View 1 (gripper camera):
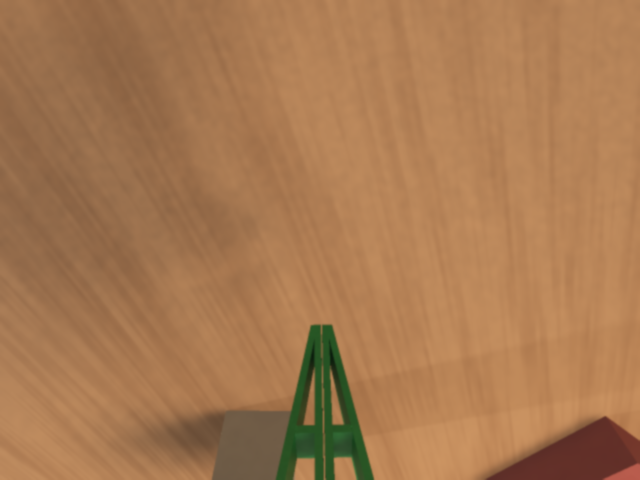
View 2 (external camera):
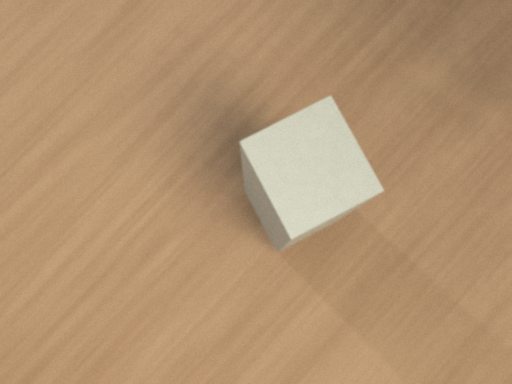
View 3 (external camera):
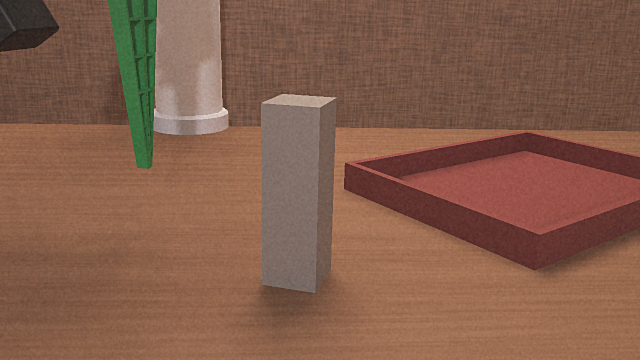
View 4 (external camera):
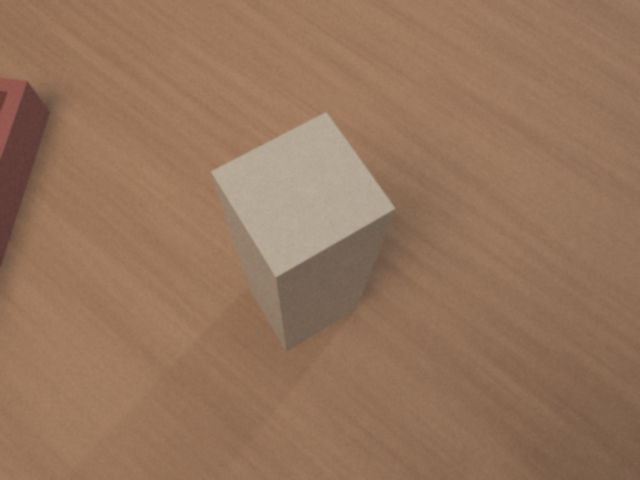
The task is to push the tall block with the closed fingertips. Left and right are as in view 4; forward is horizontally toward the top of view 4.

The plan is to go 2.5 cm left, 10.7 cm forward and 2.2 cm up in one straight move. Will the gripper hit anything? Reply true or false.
true
